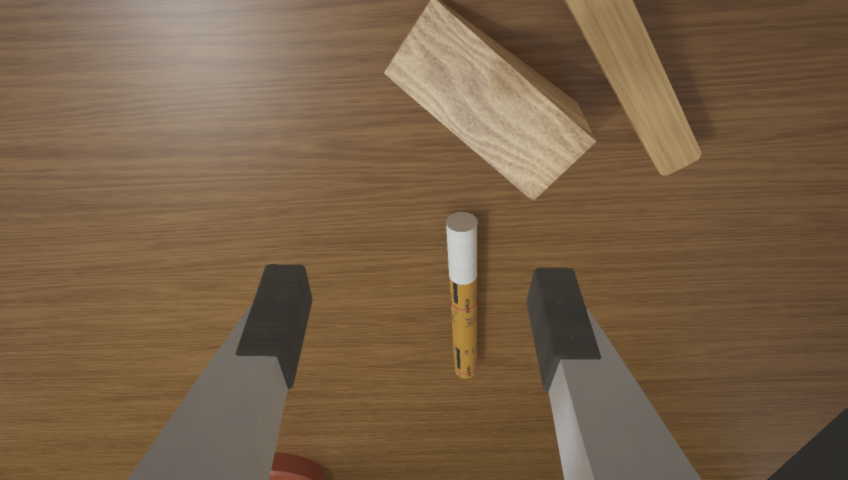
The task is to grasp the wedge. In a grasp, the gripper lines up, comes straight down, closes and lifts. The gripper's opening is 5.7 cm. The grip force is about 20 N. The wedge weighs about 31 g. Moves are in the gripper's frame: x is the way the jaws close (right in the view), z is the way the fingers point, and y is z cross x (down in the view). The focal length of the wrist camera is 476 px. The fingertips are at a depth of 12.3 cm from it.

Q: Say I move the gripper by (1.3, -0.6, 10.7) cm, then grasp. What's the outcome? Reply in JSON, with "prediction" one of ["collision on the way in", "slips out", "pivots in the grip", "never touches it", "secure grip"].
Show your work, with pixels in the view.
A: Open fingertips: (385, 81) and (522, 83)
Their height above the table: 0.7 cm
Way in: a finger hits the wedge at (550, 121).
Answer: {"prediction": "collision on the way in"}

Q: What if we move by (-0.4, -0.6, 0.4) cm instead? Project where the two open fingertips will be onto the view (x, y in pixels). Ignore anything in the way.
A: (291, 255) and (514, 258)

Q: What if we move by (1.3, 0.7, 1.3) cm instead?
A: (365, 267) and (562, 269)

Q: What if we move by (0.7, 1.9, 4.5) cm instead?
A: (361, 226) and (520, 228)

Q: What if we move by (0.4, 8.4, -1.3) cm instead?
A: (348, 467) and (507, 468)

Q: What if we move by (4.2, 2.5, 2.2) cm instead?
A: (460, 285) and (633, 287)

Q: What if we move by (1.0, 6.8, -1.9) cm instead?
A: (360, 465) and (533, 467)

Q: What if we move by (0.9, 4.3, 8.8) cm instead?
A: (377, 201) and (502, 203)

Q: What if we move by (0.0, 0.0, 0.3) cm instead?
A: (311, 274) and (527, 277)
